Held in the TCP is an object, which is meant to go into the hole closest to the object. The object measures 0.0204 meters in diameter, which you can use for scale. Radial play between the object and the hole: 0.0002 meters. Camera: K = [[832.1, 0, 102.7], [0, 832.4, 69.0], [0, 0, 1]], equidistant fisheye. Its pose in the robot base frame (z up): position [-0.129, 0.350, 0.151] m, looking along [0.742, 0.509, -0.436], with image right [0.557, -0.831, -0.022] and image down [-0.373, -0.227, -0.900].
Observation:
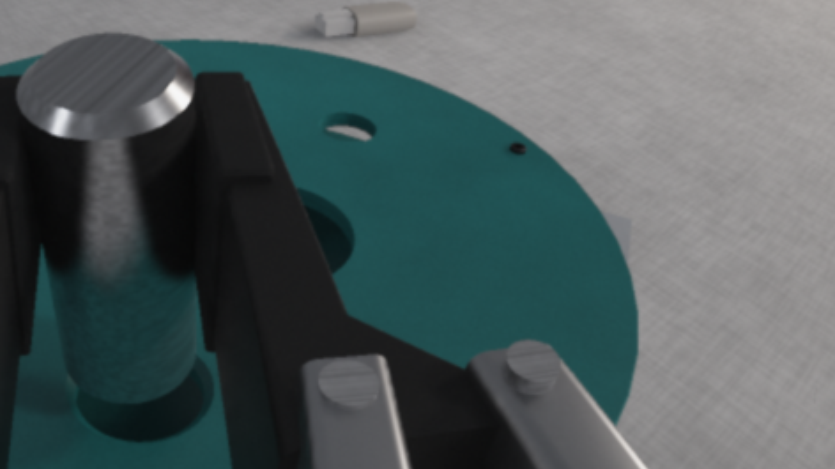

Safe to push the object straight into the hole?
Not yet. Swing the object's top 3° to the right and 8° further from the camera, pivoting on its lower end. Shift the object 1.6 mm to the right. Then push it straight in.
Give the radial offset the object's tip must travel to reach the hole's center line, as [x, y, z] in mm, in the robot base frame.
[0.9, -1.3, 0.0]
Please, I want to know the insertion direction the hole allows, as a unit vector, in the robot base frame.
[0.00, 0.00, -1.00]
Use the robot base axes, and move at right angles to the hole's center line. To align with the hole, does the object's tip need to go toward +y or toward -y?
-y
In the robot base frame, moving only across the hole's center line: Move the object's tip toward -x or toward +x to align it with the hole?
+x
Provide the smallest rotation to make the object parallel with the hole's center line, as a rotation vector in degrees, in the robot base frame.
[-2, 8, 0]
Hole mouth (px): (140, 386)
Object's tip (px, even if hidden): (130, 356)
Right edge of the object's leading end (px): (183, 354)
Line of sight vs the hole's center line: 42°
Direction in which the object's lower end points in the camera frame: [0.08, 0.83, 0.55]
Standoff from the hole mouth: 7.1 mm
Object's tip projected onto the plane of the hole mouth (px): (130, 387)
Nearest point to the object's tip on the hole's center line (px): (140, 356)
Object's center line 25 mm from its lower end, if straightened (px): (129, 228)
